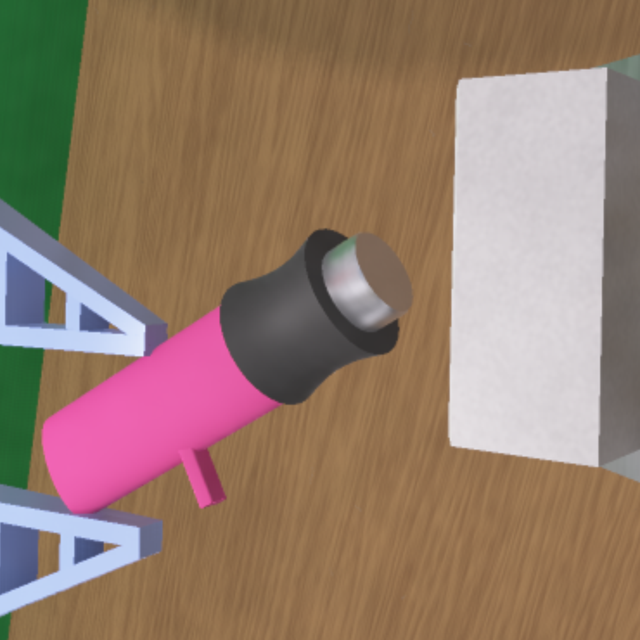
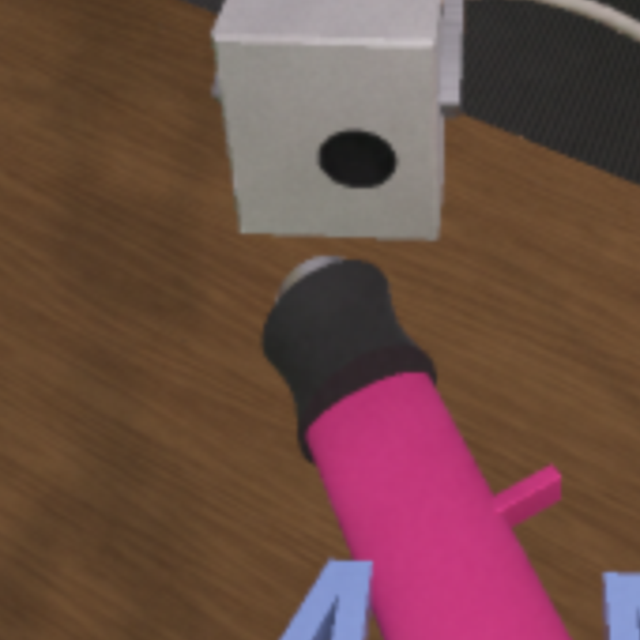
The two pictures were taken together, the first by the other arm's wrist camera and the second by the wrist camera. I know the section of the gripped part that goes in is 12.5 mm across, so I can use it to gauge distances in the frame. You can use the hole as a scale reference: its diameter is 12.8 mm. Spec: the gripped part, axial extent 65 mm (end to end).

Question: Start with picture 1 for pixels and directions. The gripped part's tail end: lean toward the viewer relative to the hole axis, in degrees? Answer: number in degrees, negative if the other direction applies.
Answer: 4

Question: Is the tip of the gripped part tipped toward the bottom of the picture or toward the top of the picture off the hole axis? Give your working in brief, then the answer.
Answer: Tip at (384, 271)
50 mm back along its center line: (132, 427)
If it were straight, that would be at (128, 261)
The difference has a component of 162.5 px toward the bottom of the picture
At about 6.47 px/mm, that's 162.5 / 6.47 = 25.1 mm
Its tail end leans asin(25.1 / 50) = 30° that way, so its tip points toward the top of the picture
Answer: Up
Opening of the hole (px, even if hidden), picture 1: (559, 299)
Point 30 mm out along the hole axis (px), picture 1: (359, 289)
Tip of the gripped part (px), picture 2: (315, 289)
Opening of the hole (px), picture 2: (357, 159)
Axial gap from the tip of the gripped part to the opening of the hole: 25.5 mm
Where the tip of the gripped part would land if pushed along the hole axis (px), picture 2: (342, 157)
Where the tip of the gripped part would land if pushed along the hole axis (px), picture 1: (558, 278)
